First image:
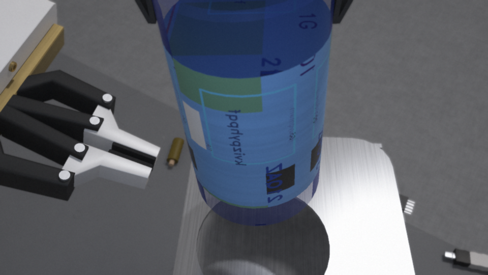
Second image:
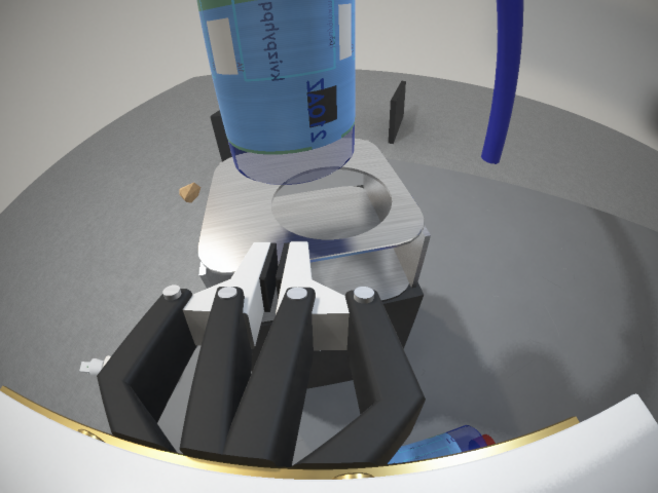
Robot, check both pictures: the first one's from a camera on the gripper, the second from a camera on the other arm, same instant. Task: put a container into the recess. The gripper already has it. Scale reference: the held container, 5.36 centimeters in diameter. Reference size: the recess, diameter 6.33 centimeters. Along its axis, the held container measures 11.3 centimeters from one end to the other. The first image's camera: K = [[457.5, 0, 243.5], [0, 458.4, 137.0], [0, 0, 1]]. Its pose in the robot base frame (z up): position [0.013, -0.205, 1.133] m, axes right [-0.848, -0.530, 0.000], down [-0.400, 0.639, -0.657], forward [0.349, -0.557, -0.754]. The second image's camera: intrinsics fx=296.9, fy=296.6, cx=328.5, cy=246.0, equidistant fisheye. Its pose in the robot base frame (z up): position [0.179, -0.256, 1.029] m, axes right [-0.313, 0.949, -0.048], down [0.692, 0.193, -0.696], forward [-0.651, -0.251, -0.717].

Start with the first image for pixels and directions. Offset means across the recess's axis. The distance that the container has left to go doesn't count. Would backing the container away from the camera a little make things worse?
Yes

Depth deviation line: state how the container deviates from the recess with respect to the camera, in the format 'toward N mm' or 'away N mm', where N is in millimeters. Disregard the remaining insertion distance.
away 16.1 mm

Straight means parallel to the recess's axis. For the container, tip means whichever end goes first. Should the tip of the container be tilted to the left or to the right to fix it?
The tip should be tilted to the left.

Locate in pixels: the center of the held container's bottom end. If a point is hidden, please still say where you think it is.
[258, 175]

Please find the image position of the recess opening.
[263, 243]

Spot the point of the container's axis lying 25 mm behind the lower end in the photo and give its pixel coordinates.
[255, 138]

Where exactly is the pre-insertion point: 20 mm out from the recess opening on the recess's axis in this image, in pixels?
[264, 221]

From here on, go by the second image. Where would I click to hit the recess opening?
[331, 197]

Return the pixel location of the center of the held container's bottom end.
[293, 151]

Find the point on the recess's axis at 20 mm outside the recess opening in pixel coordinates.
[329, 164]

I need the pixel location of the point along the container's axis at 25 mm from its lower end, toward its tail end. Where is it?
[287, 99]

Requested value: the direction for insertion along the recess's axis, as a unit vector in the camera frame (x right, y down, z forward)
[0.05, 0.70, 0.72]

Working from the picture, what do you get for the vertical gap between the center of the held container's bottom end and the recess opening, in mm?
31.5

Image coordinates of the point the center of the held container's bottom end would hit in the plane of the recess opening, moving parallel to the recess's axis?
[301, 206]

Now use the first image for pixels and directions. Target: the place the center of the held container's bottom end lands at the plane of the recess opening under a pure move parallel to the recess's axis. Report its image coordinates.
[256, 213]

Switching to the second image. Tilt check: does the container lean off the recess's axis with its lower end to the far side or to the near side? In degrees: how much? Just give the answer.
4 deg to the far side

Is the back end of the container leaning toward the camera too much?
Yes
